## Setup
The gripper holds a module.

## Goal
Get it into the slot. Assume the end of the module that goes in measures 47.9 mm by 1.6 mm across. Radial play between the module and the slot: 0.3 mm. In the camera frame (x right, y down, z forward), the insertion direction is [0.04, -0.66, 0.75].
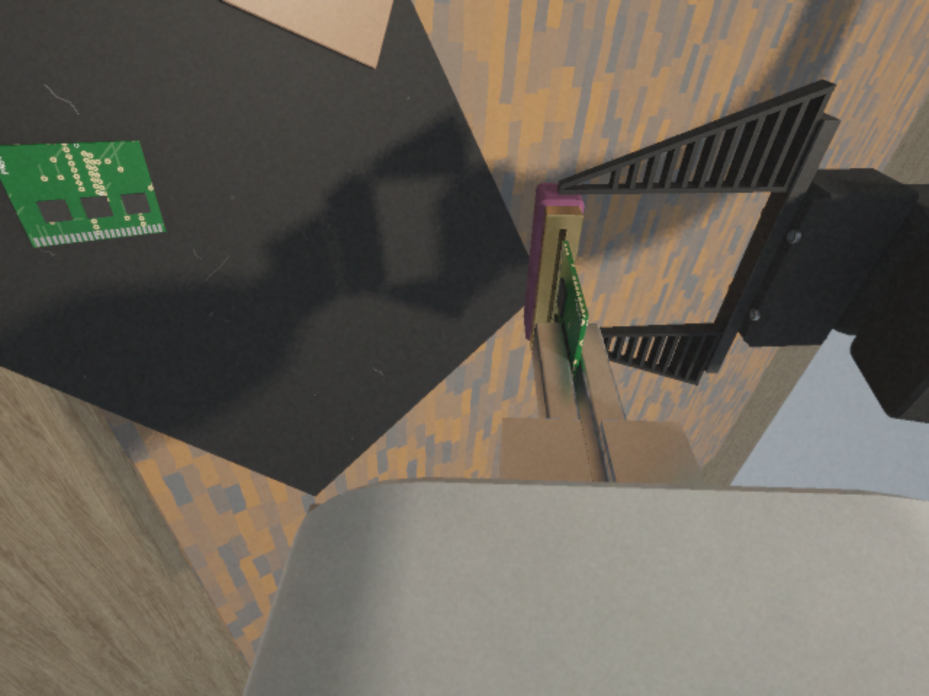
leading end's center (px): (555, 302)
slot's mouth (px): (554, 291)
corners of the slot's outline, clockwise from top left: (559, 229), (566, 229), (549, 343), (543, 343)
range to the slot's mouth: 17.2 cm
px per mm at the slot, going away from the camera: 2.3
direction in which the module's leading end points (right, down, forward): [0.03, -0.65, 0.76]
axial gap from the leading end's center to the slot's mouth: 6.9 mm
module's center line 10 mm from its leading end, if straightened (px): (559, 320)
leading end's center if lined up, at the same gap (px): (556, 302)
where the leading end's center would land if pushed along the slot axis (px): (553, 291)

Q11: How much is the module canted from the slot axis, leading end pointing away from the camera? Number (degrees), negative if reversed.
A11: 0.3

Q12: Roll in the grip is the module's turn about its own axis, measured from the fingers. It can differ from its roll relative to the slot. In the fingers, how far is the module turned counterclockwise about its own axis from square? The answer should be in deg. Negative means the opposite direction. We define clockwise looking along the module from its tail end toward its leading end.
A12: 0.0

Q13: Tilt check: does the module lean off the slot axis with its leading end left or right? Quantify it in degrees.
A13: left, 0.3 degrees

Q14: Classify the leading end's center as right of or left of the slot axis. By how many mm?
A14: left, 0.1 mm
